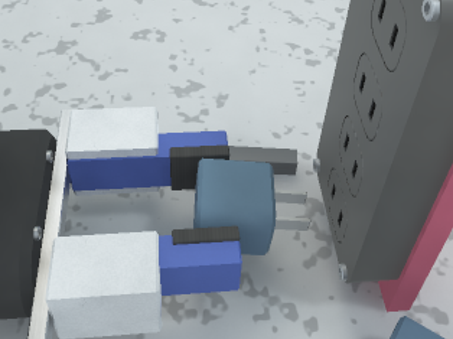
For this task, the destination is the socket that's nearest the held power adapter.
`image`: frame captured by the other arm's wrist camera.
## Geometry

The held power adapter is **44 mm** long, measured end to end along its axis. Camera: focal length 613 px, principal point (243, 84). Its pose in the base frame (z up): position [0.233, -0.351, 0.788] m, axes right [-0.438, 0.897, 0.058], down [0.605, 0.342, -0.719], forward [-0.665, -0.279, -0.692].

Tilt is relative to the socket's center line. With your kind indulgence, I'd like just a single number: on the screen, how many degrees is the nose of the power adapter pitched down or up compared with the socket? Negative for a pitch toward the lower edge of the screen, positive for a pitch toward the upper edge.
-6.6°
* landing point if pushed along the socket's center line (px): (337, 209)
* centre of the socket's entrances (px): (336, 205)

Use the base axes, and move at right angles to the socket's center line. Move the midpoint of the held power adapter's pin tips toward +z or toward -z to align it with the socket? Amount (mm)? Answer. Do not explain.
+z, 0.2 mm

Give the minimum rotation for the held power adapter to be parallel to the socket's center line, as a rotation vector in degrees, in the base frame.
[3, 2, 5]
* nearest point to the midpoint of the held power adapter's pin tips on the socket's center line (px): (306, 206)
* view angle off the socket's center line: 75.3°

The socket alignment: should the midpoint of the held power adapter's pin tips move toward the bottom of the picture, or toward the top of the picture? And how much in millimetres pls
up, 1.7 mm
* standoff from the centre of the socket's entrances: 12.1 mm

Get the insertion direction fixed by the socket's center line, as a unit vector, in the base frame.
[-0.53, 0.85, 0.00]
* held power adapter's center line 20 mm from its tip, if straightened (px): (257, 214)

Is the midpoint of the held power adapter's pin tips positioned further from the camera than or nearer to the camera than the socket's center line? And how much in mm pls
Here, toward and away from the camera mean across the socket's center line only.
Can't tell exactly from this view: somewhere between 9.0 mm nearer and 1.0 mm further. A closer look or another angle would help.
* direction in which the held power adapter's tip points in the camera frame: [0.99, 0.08, 0.10]

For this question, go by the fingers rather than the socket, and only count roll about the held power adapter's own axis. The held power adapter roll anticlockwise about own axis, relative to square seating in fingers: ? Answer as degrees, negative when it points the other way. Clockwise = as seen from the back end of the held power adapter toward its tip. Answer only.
-0.2
